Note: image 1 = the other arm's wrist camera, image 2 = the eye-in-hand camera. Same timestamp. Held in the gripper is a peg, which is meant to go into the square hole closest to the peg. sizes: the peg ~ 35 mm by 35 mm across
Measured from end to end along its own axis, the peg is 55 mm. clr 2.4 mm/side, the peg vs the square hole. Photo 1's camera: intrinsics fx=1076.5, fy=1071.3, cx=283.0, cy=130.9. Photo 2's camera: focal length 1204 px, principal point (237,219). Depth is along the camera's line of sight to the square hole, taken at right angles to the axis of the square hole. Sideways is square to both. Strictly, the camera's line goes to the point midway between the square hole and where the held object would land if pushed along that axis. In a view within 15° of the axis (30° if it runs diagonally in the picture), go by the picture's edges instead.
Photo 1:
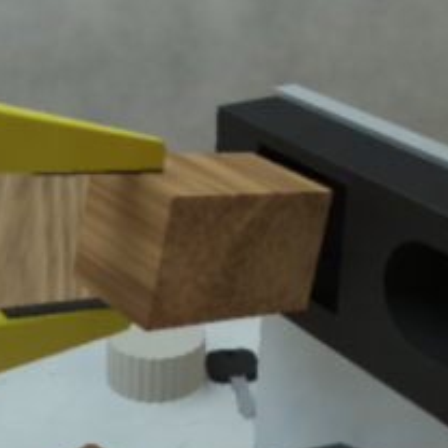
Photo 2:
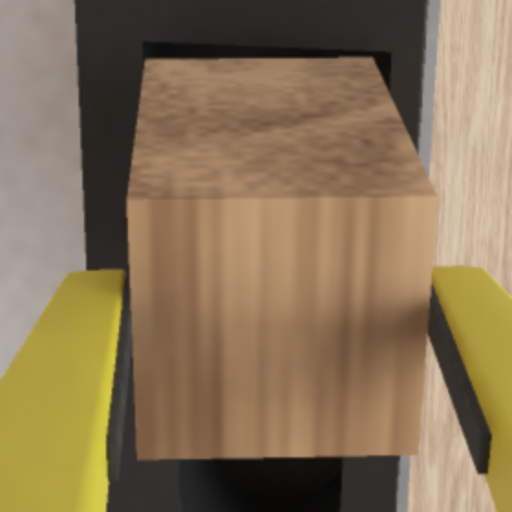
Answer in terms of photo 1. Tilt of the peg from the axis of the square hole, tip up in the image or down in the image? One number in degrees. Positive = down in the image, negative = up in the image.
8.2
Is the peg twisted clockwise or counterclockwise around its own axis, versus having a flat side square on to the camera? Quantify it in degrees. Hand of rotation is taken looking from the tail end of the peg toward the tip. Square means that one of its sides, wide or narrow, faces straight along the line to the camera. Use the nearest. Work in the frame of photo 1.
Clockwise, 22.8°
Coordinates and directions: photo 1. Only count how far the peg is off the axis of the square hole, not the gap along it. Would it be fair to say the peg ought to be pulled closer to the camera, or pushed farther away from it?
pulled
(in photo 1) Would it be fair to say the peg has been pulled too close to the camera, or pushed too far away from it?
pushed
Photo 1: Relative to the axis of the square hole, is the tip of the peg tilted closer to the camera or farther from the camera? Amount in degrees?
Farther, 8.3°
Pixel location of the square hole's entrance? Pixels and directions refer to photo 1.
(296,227)
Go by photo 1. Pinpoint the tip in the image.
(277,229)
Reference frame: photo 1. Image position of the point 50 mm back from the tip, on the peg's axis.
(134,238)
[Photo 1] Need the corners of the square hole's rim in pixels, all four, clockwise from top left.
(258,142), (347,185), (336,316), (252,263)
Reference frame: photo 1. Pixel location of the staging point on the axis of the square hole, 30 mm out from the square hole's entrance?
(210,250)
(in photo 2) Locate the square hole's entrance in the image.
(263,165)
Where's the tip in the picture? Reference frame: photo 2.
(258,164)
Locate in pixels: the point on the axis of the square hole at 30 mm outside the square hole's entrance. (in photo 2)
(233,232)
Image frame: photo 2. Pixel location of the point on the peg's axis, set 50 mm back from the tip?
(277,315)
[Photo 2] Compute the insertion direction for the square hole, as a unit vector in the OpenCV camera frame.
[0.16, -0.35, 0.92]
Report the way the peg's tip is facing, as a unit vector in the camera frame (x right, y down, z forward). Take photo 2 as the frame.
[-0.03, -0.41, 0.91]
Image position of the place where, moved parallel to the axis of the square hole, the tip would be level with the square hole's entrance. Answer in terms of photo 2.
(263,154)
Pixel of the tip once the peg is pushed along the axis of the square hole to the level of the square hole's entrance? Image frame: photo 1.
(292,225)
